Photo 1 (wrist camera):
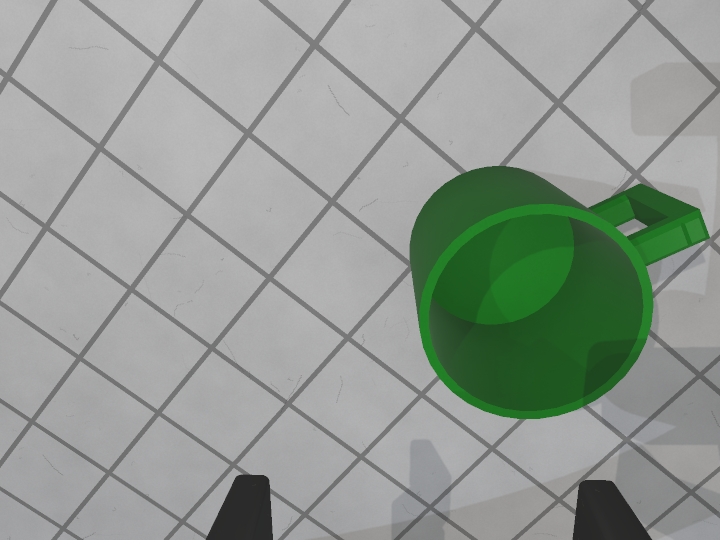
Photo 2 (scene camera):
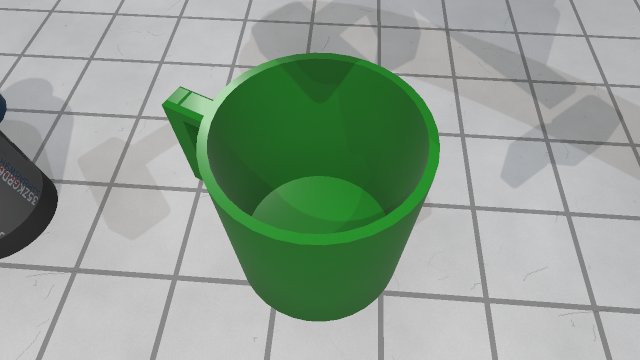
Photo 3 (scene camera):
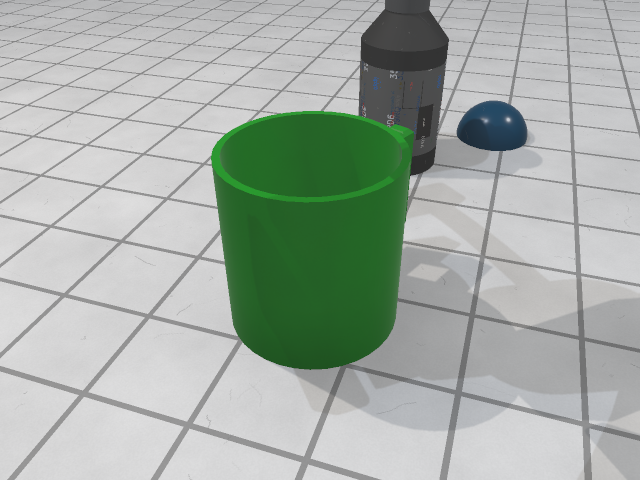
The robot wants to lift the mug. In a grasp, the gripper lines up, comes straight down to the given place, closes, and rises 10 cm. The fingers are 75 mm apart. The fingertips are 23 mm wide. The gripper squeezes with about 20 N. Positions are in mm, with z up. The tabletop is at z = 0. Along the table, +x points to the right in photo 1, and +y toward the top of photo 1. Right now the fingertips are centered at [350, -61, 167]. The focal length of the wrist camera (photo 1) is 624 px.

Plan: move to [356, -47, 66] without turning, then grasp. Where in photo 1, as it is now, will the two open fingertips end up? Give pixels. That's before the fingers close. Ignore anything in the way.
[330, 311] and [520, 312]

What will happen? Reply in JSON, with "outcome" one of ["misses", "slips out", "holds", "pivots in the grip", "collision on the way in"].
{"outcome": "holds"}

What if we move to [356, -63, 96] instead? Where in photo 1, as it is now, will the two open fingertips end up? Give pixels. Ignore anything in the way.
[322, 383] and [532, 386]

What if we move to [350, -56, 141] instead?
[286, 436] and [549, 439]

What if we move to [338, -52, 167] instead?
[221, 481] and [528, 486]

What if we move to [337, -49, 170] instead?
[213, 478] and [528, 483]
